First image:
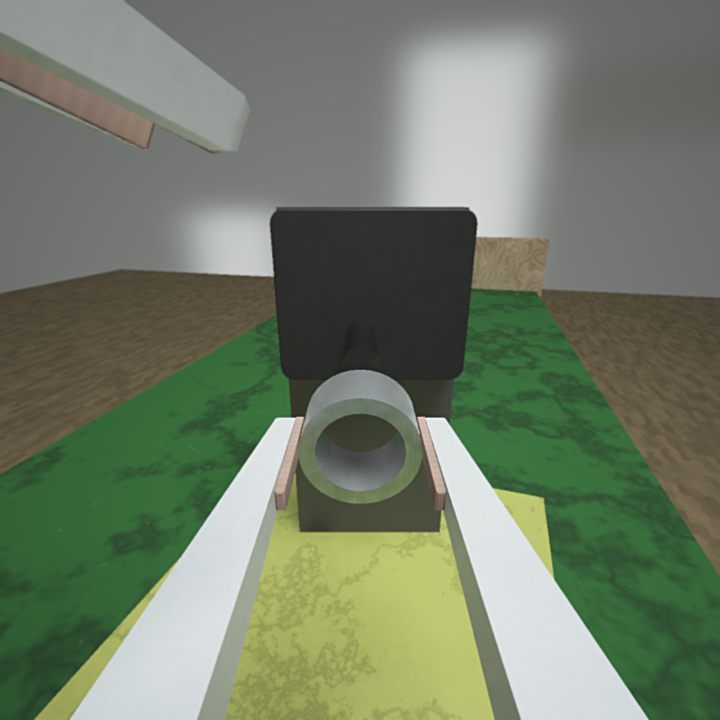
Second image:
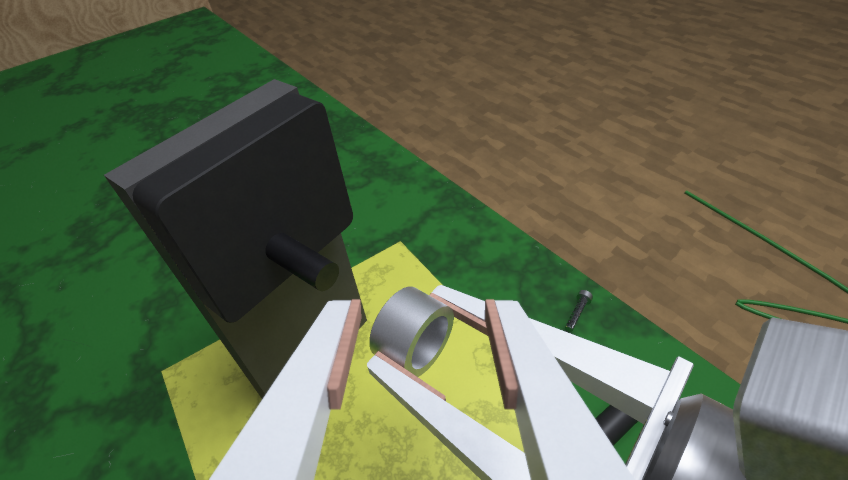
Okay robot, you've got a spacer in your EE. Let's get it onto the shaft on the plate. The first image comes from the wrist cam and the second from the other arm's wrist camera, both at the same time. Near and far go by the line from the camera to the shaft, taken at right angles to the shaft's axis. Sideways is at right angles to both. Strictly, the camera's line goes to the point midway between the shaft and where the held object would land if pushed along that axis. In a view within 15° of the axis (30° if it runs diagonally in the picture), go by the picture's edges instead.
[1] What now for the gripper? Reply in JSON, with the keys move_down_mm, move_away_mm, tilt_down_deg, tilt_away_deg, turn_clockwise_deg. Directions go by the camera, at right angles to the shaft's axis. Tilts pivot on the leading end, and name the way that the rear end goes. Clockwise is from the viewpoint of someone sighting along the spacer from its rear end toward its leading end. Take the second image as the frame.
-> {"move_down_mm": -0.9, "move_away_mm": -1.7, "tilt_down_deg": 0, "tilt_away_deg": 0, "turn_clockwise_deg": 0}
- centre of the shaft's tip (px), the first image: [361, 363]
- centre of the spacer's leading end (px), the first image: [360, 418]
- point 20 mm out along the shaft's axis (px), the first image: [360, 383]
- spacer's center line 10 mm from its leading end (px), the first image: [360, 435]
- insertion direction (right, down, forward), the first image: [0.00, -0.38, 0.93]
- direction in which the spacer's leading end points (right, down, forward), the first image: [0.00, -0.38, 0.93]
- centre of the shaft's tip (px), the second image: [327, 277]
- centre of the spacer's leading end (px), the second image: [395, 321]
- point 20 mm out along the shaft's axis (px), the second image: [357, 295]
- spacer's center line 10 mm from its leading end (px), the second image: [413, 332]
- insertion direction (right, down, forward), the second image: [-0.79, -0.39, 0.48]
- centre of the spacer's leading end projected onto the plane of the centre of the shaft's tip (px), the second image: [328, 279]
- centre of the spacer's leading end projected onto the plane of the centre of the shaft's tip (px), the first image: [360, 367]
